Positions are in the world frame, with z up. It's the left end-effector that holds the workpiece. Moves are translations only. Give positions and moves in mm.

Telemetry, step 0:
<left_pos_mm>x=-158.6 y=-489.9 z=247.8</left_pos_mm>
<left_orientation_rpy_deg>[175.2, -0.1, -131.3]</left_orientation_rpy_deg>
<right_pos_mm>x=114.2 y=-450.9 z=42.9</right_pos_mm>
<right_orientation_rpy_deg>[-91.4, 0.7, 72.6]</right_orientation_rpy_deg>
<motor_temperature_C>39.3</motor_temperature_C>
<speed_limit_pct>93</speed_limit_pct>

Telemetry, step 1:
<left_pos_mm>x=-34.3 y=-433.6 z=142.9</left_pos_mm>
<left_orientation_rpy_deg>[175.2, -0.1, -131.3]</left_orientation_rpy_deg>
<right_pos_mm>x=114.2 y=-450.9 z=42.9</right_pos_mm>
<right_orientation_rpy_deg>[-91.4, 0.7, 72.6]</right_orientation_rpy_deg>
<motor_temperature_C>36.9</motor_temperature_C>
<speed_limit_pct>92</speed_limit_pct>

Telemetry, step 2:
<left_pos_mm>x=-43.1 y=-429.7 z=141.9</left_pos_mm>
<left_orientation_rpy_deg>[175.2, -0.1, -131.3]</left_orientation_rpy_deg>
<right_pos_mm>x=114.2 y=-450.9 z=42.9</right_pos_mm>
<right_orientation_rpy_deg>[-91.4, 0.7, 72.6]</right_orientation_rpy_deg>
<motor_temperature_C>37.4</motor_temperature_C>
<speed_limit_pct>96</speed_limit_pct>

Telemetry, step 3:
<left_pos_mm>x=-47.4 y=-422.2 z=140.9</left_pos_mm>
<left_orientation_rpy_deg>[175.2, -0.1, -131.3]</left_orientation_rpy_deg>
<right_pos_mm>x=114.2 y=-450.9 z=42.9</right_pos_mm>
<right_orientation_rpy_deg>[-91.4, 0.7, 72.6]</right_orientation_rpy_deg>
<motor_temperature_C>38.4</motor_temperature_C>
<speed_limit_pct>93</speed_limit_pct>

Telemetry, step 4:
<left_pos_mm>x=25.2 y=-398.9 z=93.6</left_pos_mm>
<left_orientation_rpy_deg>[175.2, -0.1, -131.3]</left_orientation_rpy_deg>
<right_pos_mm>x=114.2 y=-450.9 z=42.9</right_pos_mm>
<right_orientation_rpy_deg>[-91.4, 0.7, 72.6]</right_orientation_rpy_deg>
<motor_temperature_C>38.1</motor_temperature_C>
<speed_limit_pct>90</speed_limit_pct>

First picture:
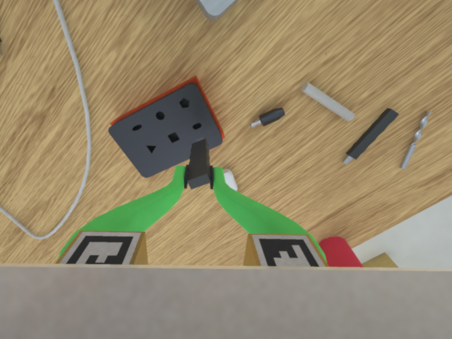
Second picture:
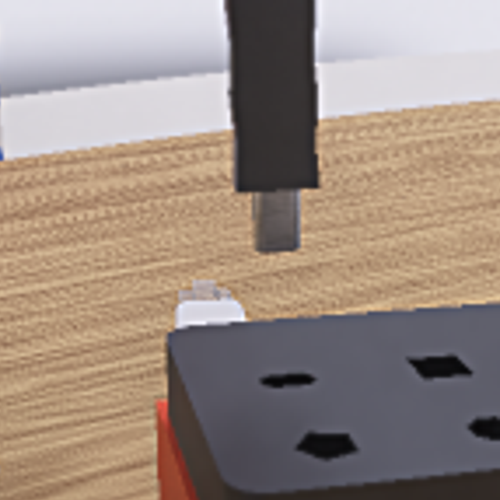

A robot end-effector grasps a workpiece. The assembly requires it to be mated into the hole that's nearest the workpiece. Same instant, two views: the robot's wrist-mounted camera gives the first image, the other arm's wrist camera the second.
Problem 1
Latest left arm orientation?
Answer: [175.2, -0.1, -131.3]
